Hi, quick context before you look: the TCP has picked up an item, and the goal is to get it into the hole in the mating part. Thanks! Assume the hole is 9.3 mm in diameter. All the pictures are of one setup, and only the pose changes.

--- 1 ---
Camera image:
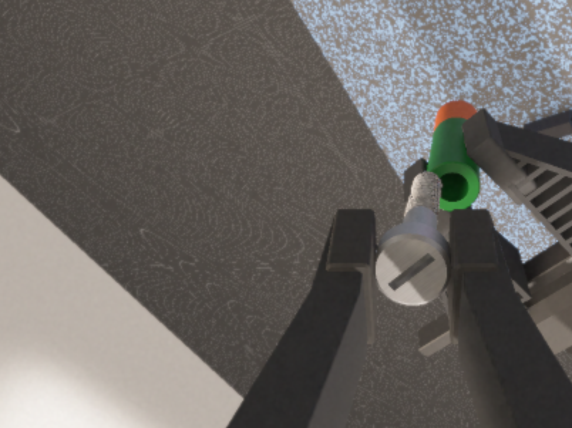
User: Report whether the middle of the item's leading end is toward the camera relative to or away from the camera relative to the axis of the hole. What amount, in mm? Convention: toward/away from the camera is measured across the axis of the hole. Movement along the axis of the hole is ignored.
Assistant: Toward, 1.6 mm
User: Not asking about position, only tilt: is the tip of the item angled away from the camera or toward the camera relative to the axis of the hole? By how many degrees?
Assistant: Away, 9°
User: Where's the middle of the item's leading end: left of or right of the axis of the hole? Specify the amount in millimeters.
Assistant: Left, 7.0 mm
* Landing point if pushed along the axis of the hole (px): (428, 179)

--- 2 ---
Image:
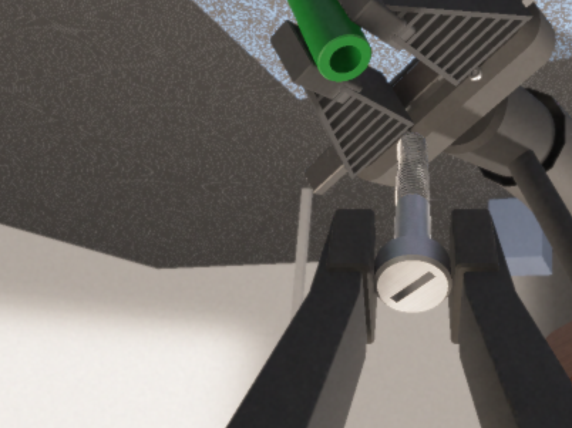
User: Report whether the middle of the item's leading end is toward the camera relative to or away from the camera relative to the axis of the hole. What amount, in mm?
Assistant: Away, 8.3 mm
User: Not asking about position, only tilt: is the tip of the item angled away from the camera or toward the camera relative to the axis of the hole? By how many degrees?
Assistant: Away, 27°
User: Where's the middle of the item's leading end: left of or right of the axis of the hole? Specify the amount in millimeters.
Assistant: Right, 5.6 mm
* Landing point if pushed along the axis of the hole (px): (373, 70)

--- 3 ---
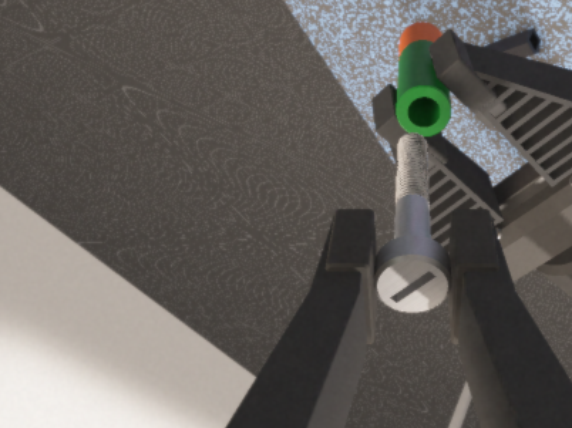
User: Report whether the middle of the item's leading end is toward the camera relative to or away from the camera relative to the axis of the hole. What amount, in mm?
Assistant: Away, 2.1 mm
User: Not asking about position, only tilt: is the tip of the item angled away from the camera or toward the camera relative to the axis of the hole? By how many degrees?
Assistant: 0°
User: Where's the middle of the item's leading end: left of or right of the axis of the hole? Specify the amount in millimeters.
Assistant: Left, 3.3 mm
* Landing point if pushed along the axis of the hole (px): (412, 119)

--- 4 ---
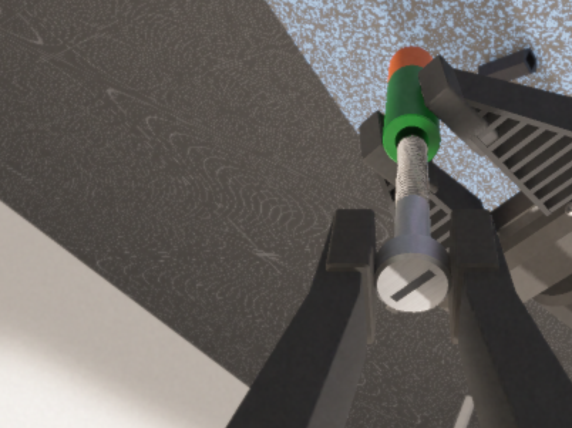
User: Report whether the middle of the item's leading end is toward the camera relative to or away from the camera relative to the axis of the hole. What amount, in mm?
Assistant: Away, 0.5 mm
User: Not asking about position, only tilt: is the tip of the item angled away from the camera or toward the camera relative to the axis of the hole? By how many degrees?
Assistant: 0°
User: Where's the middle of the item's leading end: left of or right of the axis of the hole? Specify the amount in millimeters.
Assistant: Right, 0.2 mm
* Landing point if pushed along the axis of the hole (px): (412, 143)

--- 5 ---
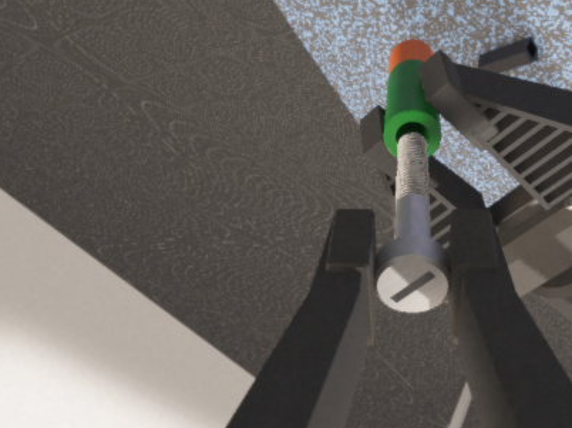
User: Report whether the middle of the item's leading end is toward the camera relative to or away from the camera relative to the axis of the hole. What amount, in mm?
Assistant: 0.0 mm
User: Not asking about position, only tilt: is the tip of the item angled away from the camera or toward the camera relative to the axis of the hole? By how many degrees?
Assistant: 0°
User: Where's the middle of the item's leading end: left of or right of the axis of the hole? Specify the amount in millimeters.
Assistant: 0.0 mm
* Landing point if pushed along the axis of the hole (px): (412, 137)

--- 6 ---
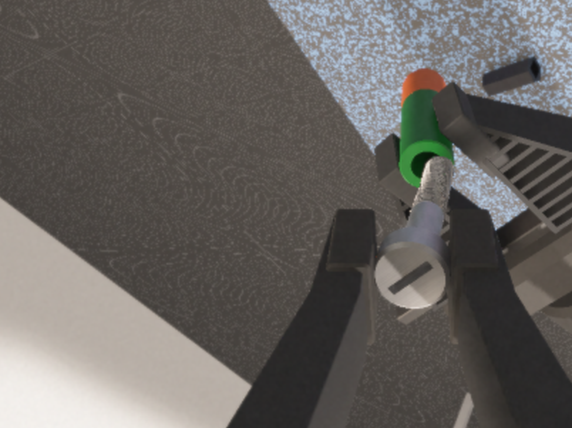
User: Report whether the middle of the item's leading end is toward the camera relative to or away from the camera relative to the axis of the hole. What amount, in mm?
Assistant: Toward, 2.0 mm
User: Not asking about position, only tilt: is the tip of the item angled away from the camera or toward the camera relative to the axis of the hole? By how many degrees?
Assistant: Away, 9°
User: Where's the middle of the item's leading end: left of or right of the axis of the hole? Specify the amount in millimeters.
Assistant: Right, 3.5 mm
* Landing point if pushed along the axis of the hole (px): (439, 158)

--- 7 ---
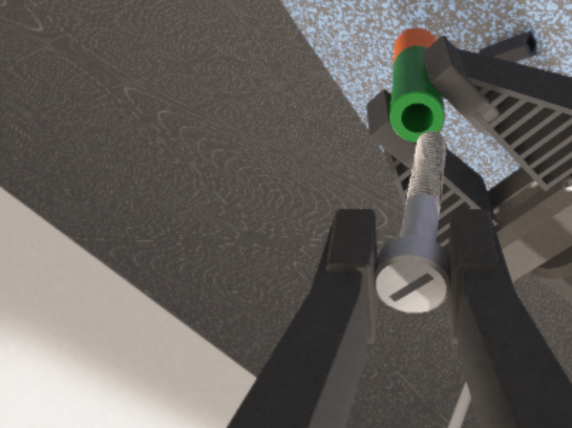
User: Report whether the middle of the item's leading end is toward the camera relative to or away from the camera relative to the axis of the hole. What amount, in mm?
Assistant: Toward, 0.2 mm
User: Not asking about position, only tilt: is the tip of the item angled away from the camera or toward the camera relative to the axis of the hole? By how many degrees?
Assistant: 0°
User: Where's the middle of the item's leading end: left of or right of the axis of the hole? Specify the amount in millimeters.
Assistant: Right, 3.7 mm
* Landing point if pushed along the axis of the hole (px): (430, 117)

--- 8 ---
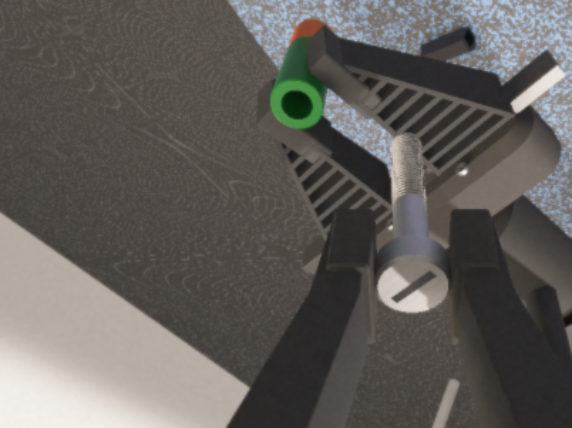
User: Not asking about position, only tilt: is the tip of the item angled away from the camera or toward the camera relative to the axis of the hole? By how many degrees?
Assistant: 0°
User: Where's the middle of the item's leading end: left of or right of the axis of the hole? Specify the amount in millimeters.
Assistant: Right, 31.3 mm
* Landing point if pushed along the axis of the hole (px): (404, 106)
